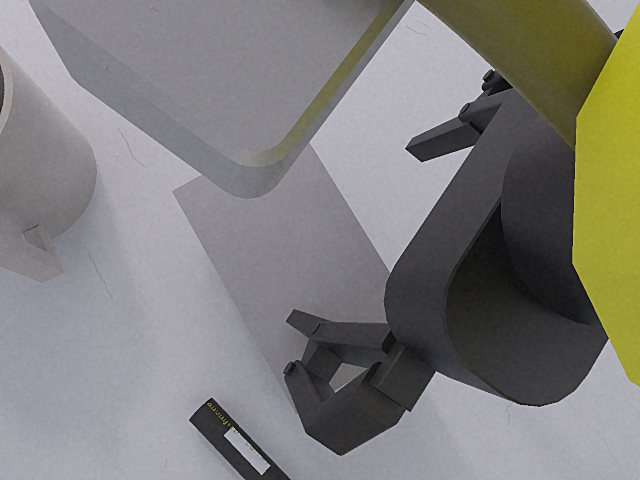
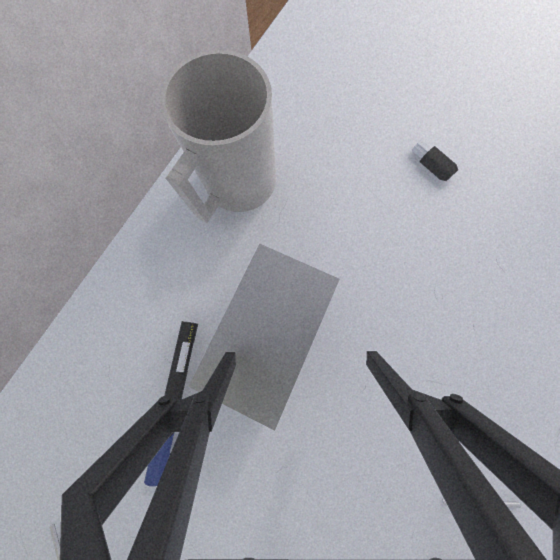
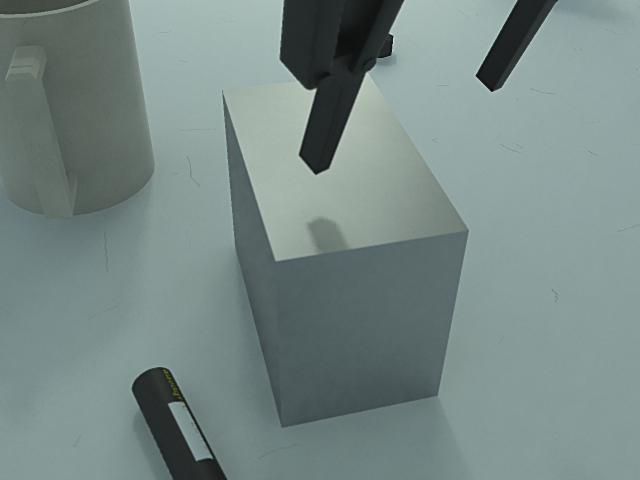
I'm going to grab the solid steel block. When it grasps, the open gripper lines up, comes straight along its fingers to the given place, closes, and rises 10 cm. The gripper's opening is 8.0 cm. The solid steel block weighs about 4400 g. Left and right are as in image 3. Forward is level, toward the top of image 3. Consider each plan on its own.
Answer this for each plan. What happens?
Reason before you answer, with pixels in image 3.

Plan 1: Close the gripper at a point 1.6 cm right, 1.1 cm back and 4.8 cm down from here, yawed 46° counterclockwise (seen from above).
Open fingertips: (448, 319) and (435, 182)
Their height above the table: 4.9 cm
Way in: clear.
The fingers overlap it by 1.8 cm from their tips.
They meet a corner or a slope.
That's too steep for friction to hold.
Answer: It slips out of the fingers as they lift.

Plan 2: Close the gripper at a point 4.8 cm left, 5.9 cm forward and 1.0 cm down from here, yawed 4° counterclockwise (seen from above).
Open fingertips: (202, 97) and (346, 37)
Their height above the table: 8.7 cm
Way in: clear.
Between the pads: nothing. They close 0.1 cm short of it.
Answer: The fingers miss it, and close on air.
